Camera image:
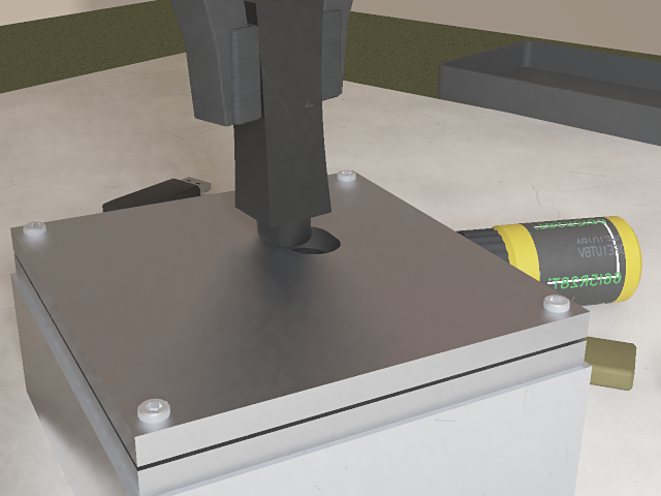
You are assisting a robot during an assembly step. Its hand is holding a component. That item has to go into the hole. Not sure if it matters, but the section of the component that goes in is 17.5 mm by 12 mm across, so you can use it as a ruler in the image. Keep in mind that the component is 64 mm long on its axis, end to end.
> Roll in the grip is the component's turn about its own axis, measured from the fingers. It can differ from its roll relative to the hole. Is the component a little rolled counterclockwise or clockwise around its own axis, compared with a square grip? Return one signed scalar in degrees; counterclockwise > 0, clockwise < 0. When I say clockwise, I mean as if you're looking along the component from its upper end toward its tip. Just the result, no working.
-17
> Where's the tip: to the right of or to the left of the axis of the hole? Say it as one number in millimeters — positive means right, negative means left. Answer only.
-6.7
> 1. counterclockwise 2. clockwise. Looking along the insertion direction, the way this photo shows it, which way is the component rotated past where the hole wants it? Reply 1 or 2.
1
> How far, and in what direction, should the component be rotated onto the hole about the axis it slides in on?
4 degrees clockwise
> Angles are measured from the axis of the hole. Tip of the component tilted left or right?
Right
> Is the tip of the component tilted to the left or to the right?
The tip is tilted to the right.
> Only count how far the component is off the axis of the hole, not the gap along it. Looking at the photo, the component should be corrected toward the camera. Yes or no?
Yes
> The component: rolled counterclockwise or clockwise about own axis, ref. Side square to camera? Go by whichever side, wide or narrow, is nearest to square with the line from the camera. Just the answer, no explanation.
Counterclockwise
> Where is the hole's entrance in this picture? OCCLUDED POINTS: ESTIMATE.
(309, 239)
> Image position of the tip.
(284, 235)
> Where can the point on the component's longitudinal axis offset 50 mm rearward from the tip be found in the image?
(273, 51)
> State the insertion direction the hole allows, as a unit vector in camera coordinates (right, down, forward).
[-0.01, 0.92, 0.40]
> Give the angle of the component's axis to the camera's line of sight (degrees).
68°
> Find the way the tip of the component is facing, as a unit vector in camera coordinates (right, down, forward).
[0.03, 0.92, 0.39]
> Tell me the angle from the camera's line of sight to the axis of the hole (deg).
67°
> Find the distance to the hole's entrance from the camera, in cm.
25.8 cm
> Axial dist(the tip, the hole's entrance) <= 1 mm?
Yes
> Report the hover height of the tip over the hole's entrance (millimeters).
0.5 mm
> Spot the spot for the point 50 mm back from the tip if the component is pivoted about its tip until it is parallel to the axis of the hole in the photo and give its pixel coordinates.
(282, 51)
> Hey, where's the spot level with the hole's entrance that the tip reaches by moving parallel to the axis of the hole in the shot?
(284, 237)
